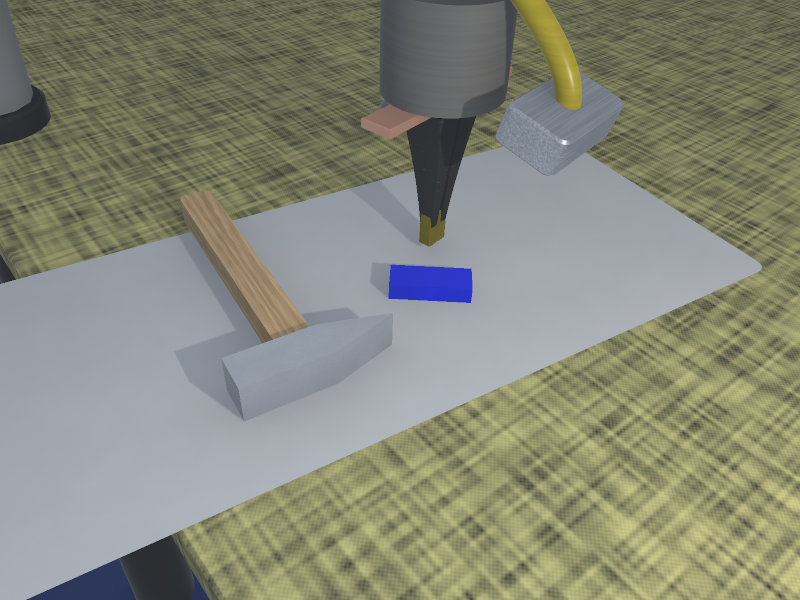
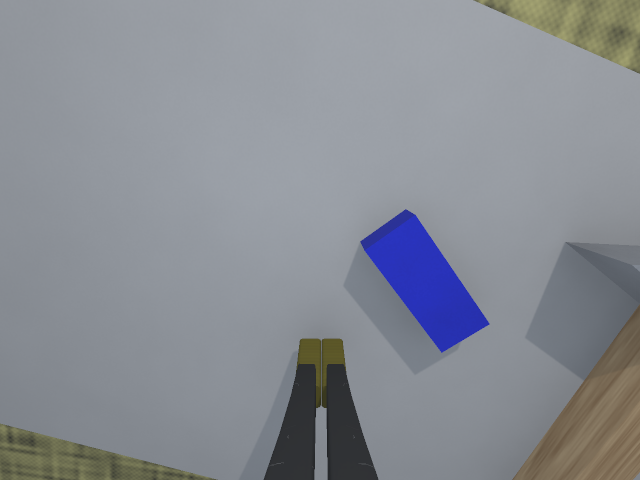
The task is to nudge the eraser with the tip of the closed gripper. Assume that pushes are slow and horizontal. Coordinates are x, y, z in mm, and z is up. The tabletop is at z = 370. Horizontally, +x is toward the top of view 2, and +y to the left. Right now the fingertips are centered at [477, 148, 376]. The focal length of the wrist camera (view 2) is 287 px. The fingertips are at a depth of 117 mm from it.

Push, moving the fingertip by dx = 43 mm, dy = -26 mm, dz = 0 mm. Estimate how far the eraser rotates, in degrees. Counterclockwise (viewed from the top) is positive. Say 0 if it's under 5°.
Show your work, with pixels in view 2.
The push goes from [321, 348] to [391, 248].
In view 2, it goes mostly up.
The center of mass is at [424, 282].
The push's line passes left of the center of mass.
Pushing up, left of the center of mass, turns it clockwise.
Answer: -30
